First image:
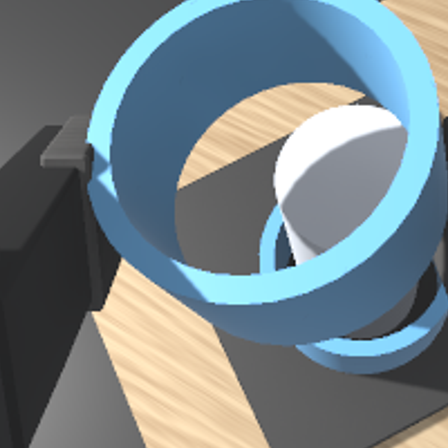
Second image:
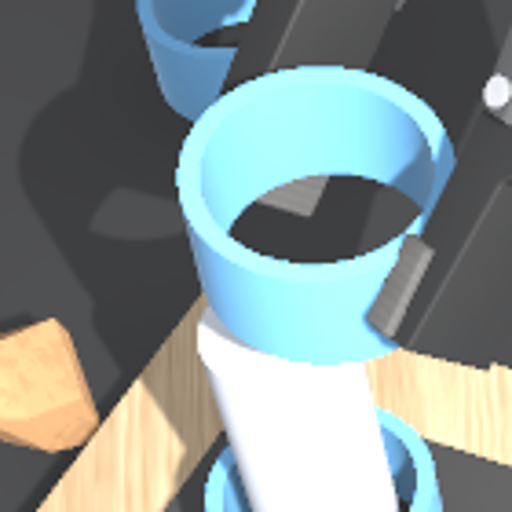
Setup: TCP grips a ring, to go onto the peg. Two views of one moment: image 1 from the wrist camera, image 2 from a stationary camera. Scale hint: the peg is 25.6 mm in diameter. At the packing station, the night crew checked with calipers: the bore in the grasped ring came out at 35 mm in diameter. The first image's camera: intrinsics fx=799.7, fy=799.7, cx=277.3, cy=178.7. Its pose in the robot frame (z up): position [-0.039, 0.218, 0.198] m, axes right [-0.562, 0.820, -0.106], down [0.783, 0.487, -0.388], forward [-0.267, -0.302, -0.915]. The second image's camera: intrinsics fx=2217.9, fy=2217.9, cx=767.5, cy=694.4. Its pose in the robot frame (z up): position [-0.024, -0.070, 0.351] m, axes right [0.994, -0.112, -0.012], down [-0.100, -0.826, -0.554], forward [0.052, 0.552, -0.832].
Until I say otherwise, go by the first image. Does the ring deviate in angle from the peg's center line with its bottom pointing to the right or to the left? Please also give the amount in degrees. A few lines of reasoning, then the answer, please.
Bottom at [295, 194]
20 mm back along its center line: [255, 129]
If it were straight, that would be at [280, 129]
The difference has a component of 24.2 px to the left
At about 8.78 px/mm, that's 24.2 / 8.78 = 2.8 mm
Its tail end leans asin(2.8 / 20) = 8° that way, so its bottom points to the right
Answer: 8° right

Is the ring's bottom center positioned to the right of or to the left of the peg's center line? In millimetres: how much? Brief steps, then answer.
Bottom at [295, 194], peg at [355, 176]
Gap along the axis ≈ 15.8 mm
Pushed straight on, it lands at [304, 232]
Its miss has a component of 57.8 px to the left
Scale that way ≈ 6.42 px/mm
Offset = 57.8 / 6.42 = 9.0 mm
Answer: 9.0 mm left

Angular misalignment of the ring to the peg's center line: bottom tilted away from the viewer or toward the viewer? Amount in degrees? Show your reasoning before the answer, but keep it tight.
Bottom at [295, 194]
20 mm back along its center line: [255, 129]
If it were straight, that would be at [280, 129]
The difference has a component of 3.6 px away from the viewer
At about 7.85 px/mm, that's 3.6 / 7.85 = 0.5 mm
Its tail end leans asin(0.5 / 20) = 1° that way, so its bottom points toward the viewer
Answer: 1° toward

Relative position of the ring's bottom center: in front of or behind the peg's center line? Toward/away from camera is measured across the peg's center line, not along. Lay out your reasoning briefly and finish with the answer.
The first image: bottom at [295, 194], peg at [355, 176]
The second image: bottom at [331, 259], peg at [274, 328]
Let g be the gap along the axis, d the offset away from the first image's camera, and s the offset to the right in the first image
s ≈ -9.0 mm
In the first image it looks -2.1 mm out along the axis: 0.39 g + 0.92 d + 0.08 s = -2.1
In the second image it looks 8.2 mm out along the axis: 0.7 g - 0.33 d + 0.63 s = 8.2
Solving: g = 15.9 mm, d = -8.3 mm
Answer: In front
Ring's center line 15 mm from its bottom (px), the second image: [321, 197]
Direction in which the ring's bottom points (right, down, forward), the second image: [-0.07, 0.46, 0.89]
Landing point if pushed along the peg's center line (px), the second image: [348, 328]

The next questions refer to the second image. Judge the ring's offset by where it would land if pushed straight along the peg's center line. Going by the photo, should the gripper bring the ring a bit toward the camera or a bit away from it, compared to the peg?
A bit away from the camera, 3.9 mm.

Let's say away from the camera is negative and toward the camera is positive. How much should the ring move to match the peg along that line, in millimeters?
-3.9 mm
